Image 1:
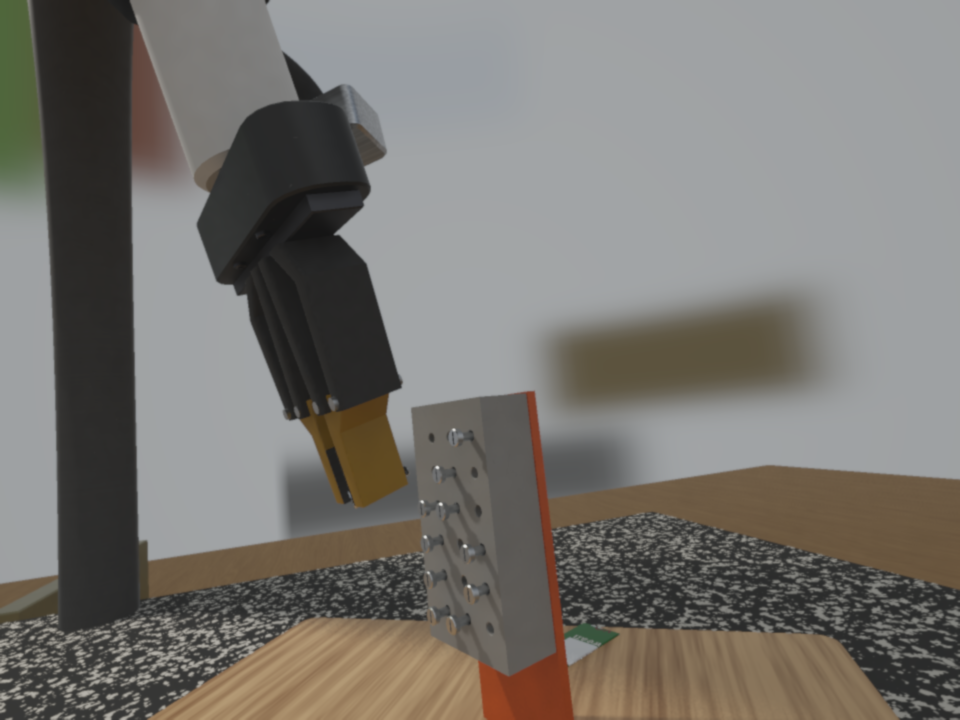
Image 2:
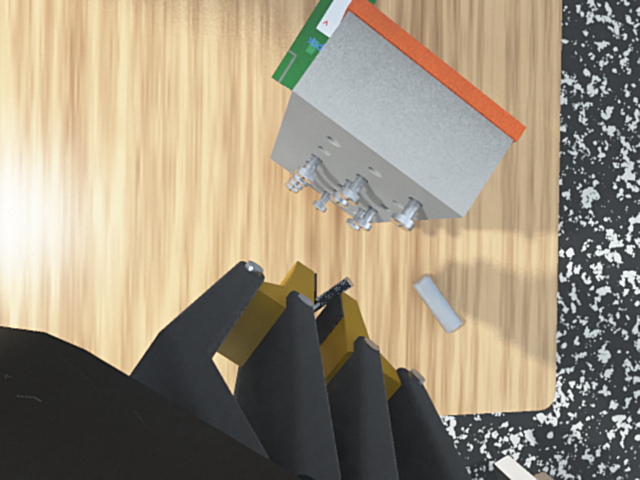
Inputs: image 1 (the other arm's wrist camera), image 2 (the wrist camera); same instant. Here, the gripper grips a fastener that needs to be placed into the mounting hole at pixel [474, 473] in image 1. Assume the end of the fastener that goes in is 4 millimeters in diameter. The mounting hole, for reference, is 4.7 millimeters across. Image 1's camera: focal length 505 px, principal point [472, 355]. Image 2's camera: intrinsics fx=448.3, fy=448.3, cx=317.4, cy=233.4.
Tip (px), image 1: [407, 469]
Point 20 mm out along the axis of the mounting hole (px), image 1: [434, 480]
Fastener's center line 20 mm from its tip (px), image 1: [360, 494]
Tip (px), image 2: [350, 281]
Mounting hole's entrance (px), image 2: [398, 204]
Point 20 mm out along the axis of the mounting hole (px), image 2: [366, 252]
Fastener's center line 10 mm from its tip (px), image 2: [326, 297]
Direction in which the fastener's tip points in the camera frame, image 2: [0.78, -0.58, -0.23]
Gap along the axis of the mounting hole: 3.2 cm
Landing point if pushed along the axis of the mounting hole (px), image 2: [402, 202]
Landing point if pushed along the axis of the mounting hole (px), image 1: [471, 459]

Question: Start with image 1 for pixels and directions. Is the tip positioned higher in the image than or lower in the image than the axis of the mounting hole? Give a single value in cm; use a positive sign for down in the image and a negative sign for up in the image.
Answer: -0.6

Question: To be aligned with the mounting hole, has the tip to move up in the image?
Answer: No

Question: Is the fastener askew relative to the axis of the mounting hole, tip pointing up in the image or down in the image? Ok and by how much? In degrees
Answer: Up, 18°

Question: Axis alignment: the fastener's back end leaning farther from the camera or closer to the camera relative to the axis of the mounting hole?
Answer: Farther

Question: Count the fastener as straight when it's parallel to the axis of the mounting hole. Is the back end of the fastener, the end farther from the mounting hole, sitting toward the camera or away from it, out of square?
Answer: Away from it

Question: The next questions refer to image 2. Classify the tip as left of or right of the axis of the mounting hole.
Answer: Right

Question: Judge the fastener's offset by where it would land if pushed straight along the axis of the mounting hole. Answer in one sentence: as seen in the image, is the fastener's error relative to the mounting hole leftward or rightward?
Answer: Its error is rightward.

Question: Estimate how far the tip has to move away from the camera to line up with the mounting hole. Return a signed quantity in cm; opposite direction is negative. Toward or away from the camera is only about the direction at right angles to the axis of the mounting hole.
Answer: 0.6
